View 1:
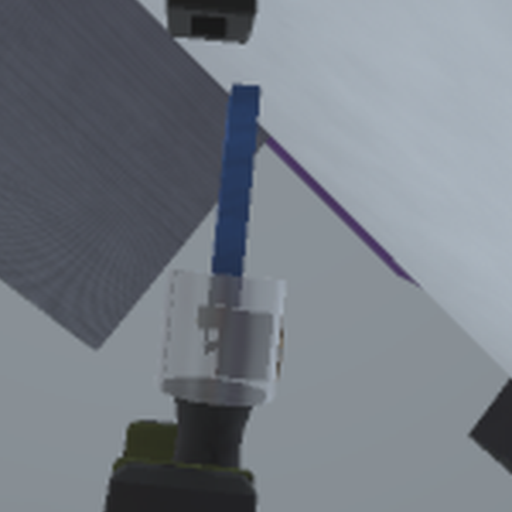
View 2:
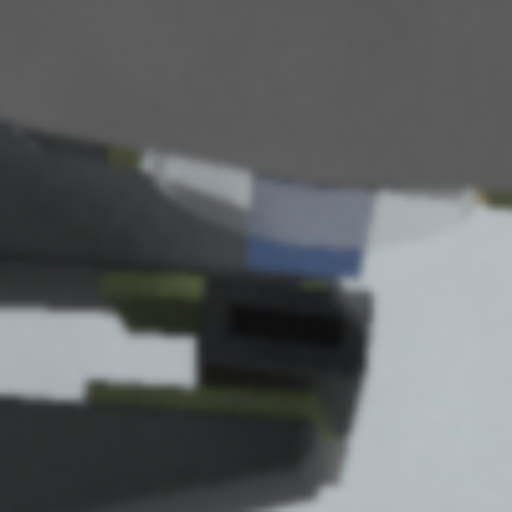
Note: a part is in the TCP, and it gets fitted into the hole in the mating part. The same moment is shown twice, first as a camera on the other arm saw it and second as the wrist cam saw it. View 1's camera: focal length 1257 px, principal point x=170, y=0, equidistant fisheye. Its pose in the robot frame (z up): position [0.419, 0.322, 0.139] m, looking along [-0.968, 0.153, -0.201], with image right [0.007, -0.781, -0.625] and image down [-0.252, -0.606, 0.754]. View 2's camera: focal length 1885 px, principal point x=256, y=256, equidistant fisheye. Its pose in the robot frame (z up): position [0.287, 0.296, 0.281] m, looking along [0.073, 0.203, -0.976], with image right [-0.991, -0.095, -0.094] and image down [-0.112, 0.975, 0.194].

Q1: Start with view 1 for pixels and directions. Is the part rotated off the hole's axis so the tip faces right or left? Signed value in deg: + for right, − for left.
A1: 0
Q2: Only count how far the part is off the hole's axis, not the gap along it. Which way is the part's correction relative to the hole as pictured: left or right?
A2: Left
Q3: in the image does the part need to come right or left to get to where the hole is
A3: left
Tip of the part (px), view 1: x=244, y=91
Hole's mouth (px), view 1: x=209, y=27
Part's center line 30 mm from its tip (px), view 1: x=214, y=388
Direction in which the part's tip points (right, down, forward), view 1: [0.10, -0.97, 0.21]
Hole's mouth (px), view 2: x=285, y=324
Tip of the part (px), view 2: x=305, y=260
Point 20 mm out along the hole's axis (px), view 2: x=292, y=244
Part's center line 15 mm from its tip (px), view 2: x=313, y=195
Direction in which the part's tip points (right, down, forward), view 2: [-0.02, 0.36, 0.93]
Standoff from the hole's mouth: 6 mm
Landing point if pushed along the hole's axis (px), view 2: x=302, y=283
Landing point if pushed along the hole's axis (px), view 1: x=249, y=33
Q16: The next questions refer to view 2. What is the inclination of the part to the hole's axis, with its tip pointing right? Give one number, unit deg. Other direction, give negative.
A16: 0
